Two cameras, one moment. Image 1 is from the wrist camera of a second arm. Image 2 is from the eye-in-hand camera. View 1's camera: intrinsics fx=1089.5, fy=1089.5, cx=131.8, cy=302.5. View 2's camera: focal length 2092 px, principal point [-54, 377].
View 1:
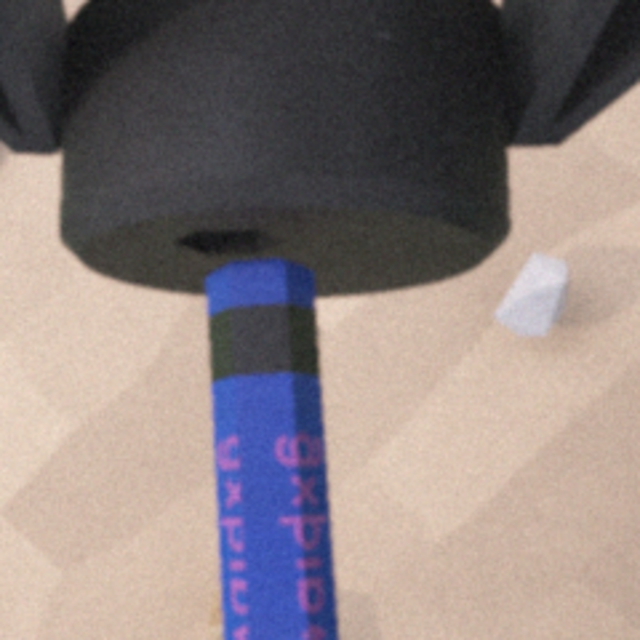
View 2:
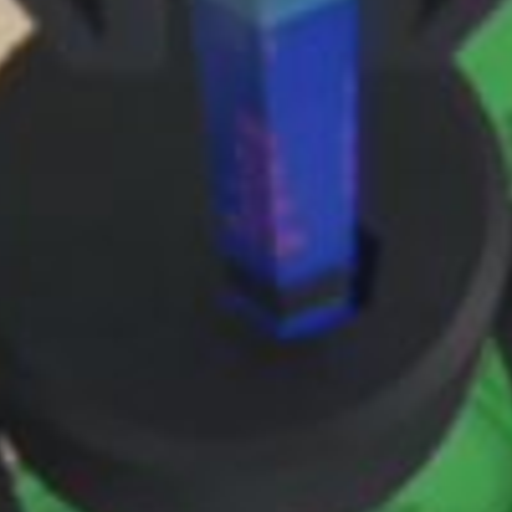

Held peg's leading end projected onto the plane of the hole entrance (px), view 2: [288, 294]
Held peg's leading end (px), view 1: [259, 269]

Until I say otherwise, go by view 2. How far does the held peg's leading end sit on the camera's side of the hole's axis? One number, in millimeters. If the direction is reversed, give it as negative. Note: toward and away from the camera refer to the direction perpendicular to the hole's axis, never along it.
2.4
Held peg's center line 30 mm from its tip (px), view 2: [277, 58]
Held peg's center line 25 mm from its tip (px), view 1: [277, 584]
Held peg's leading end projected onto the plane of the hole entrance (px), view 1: [259, 237]

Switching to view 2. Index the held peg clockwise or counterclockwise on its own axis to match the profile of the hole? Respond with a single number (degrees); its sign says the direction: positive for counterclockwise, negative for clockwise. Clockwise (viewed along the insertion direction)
-3.9

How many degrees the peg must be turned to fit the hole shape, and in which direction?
3.9° clockwise

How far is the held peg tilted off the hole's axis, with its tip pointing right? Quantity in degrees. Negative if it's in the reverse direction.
3.1

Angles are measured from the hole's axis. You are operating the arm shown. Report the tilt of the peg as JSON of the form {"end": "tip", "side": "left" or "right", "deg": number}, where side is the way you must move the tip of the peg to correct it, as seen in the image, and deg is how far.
{"end": "tip", "side": "left", "deg": 3.1}
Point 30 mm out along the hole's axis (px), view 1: [227, 612]
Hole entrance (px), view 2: [314, 263]
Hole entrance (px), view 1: [230, 242]
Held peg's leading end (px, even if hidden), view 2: [290, 278]
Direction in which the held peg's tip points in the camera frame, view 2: [0.17, 0.34, 0.92]
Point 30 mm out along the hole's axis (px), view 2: [339, 34]
